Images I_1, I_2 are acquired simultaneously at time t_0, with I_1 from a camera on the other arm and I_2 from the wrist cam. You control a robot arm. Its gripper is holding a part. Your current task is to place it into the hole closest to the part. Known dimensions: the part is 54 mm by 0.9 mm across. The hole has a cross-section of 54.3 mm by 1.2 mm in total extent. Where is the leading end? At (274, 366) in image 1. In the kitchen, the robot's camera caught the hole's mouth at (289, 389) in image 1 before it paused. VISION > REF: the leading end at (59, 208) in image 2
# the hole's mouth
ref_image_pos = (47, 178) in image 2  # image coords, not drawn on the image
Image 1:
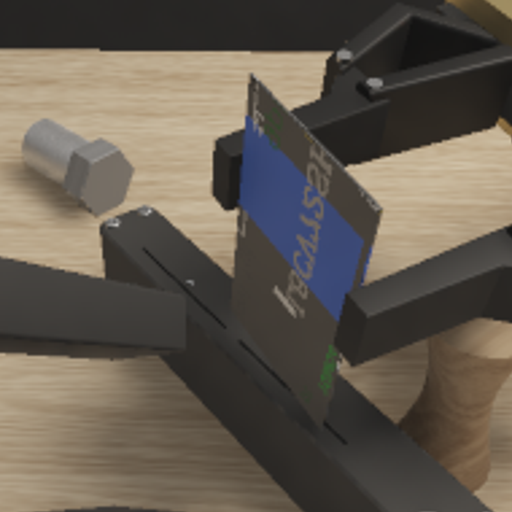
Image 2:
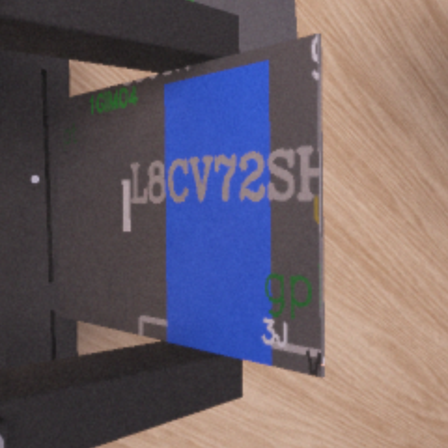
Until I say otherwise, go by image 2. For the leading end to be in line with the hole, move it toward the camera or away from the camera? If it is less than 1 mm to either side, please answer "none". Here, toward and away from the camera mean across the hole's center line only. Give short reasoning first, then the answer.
Image 2: leading end at (59, 208), hole at (47, 178)
Image 1: leading end at (274, 366), hole at (289, 389)
Let g be the gap along the axis, d the offset away from image 2's camera, and s the offset downward in image 2
s ≈ 6.6 mm
In image 2 it looks 4.4 mm out along the axis: 0.41 g + 0.91 d - 0.04 s = 4.4
In image 1 it looks 6.6 mm out along the axis: 0.7 g - 0.3 d + 0.65 s = 6.6
Solving: g = 4.6 mm, d = 3.0 mm
=> Toward

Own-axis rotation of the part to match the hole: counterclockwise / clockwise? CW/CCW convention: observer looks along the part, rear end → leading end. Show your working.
Across its leading end, its midline runs from (58, 105) to (60, 310)
Matched to the hole, that would run from (49, 105) to (68, 309)
So it's rolled about 5° clockwise
=> Counterclockwise

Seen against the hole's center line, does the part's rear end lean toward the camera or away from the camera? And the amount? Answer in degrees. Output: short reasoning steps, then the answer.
If it were straight, the part would be seen about 26° from end-on
It's seen about 28° from end-on
Its rear end leans 28 - 26 = 2° away from the camera, so its leading end points toward the camera
=> Away, 2 degrees
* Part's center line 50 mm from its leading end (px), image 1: (293, 251)
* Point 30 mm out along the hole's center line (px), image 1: (297, 316)
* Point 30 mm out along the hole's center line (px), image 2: (105, 191)
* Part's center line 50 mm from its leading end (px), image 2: (181, 206)
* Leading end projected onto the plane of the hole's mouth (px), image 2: (51, 205)
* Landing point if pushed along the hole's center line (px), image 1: (273, 377)
